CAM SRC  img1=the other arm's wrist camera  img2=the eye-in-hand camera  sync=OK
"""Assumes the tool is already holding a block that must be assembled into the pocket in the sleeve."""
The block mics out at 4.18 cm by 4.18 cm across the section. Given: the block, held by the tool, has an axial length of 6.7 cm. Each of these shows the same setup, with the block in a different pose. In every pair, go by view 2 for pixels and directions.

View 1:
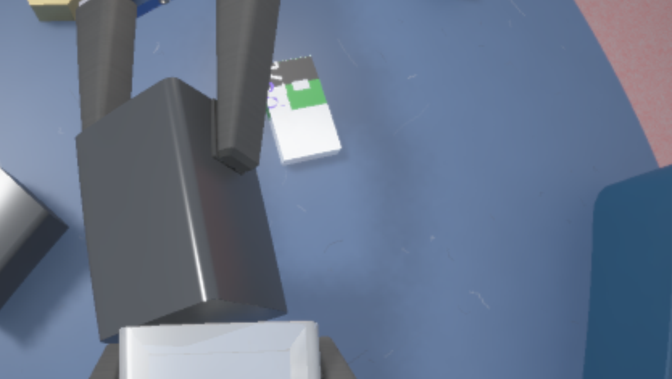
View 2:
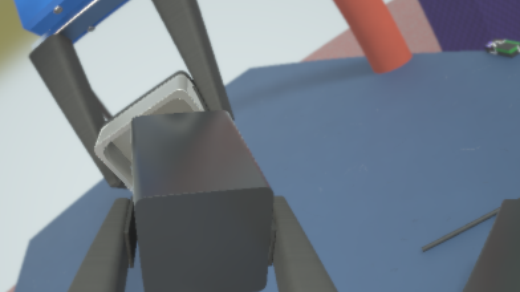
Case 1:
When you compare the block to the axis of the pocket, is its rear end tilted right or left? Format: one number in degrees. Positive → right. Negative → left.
7

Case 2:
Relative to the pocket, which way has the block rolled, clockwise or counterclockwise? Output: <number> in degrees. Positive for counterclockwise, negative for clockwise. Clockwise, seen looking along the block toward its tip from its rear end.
-35

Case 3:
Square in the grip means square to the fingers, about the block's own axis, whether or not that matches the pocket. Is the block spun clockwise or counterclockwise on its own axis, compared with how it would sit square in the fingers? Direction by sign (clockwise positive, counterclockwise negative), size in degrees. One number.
0

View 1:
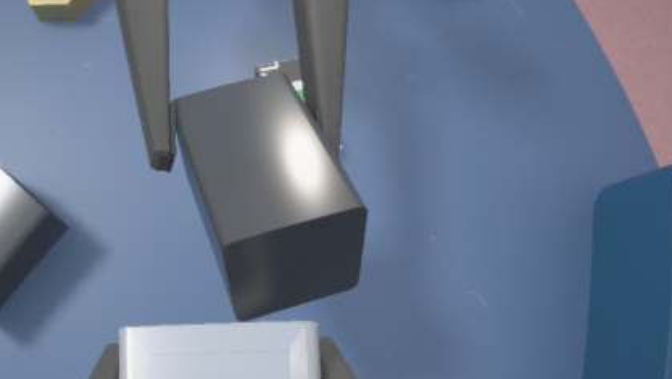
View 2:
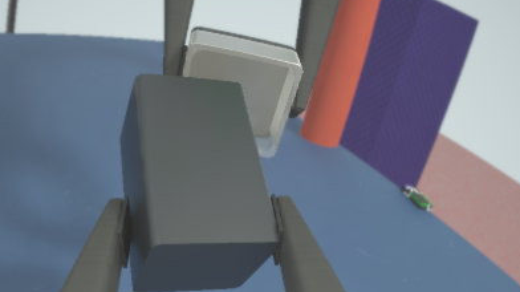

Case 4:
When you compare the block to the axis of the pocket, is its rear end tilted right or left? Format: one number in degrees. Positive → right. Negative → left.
11

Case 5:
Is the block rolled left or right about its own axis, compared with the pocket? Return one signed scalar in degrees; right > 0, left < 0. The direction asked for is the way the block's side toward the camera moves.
5

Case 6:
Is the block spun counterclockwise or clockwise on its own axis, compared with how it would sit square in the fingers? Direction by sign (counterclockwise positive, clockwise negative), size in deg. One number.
-17
